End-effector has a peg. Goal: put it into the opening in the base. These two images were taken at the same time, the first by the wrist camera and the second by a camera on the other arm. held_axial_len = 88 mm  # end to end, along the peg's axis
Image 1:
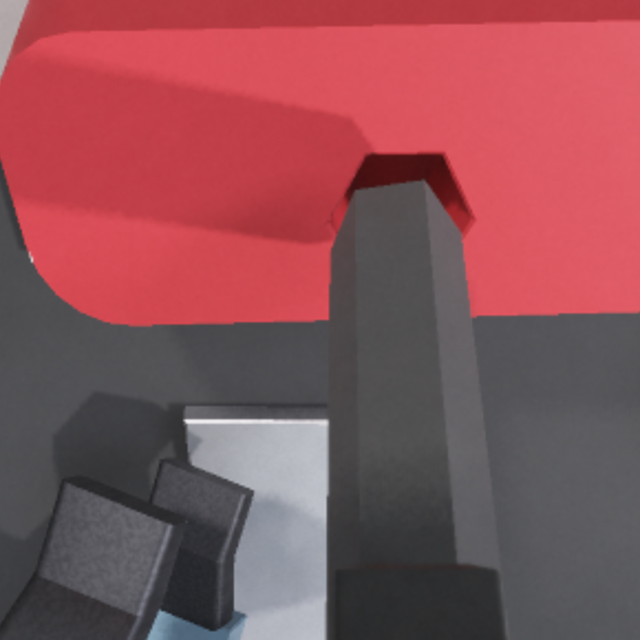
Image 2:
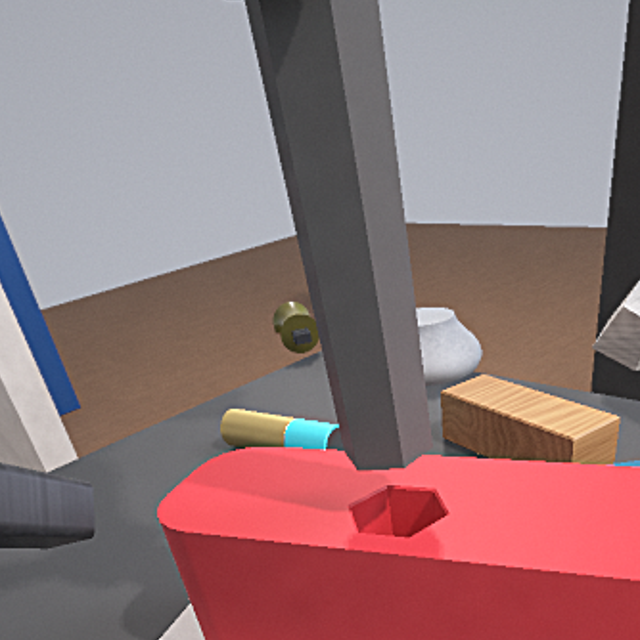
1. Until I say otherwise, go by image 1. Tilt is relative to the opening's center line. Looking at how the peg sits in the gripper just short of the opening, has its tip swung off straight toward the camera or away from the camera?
Its tip has swung 2° toward the camera.
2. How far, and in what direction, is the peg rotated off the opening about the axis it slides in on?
8 degrees counterclockwise
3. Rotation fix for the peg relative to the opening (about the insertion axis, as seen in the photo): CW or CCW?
CW
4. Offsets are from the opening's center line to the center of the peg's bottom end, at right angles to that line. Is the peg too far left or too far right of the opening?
left
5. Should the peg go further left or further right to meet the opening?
right
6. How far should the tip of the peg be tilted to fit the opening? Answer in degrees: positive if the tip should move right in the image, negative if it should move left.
-3°
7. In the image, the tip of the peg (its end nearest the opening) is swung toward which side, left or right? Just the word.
right
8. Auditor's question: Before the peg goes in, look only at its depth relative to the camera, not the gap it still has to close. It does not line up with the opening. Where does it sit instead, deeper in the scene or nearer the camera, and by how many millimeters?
Nearer the camera, 3.5 mm
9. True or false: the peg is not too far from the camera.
True
